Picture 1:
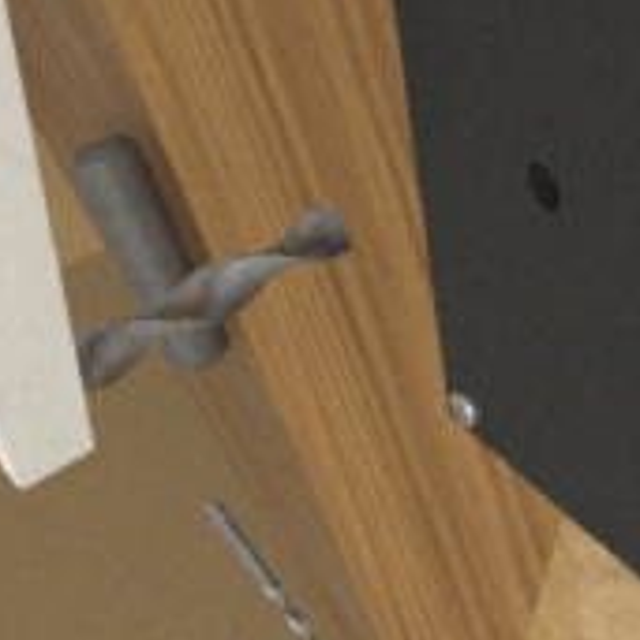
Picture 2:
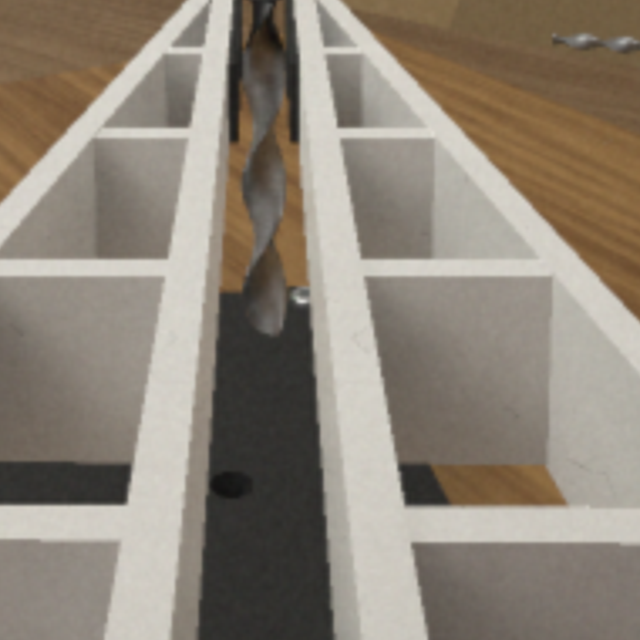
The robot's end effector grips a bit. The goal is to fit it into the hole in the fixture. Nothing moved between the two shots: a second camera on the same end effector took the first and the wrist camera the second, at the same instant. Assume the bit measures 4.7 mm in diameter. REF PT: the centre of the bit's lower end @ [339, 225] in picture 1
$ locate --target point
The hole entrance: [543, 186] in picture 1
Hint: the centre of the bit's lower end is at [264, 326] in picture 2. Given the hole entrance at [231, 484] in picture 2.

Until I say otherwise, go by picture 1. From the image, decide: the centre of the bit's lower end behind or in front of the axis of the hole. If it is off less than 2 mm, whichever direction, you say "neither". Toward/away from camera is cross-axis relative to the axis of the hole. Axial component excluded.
neither

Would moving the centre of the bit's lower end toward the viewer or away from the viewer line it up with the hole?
away
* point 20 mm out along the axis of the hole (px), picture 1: [370, 281]
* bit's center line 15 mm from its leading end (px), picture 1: [195, 304]
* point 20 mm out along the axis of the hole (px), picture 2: [232, 311]
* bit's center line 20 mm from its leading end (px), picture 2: [263, 139]
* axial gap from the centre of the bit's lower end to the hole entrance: 20.7 mm
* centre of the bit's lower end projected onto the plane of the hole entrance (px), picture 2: [263, 510]
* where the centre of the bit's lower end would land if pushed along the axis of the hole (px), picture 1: [523, 128]
